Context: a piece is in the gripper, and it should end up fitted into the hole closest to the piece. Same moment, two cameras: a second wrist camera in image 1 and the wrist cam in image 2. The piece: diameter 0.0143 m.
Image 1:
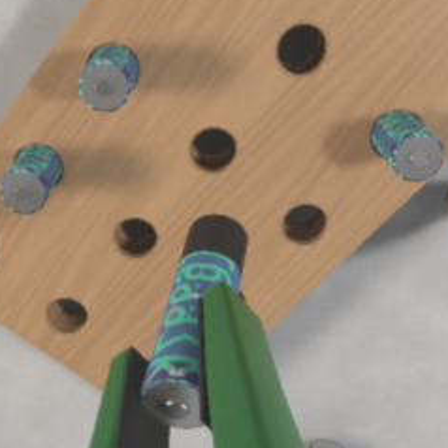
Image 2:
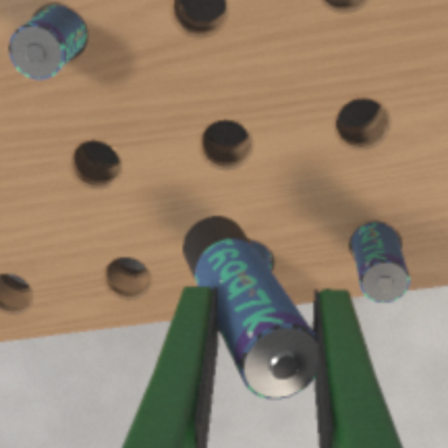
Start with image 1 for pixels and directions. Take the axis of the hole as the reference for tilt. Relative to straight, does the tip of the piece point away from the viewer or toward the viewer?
toward
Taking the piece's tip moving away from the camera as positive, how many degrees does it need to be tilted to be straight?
13°
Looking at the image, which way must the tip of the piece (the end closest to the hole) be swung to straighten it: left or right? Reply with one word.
left
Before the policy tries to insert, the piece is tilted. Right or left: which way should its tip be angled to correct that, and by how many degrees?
Left, 11 degrees
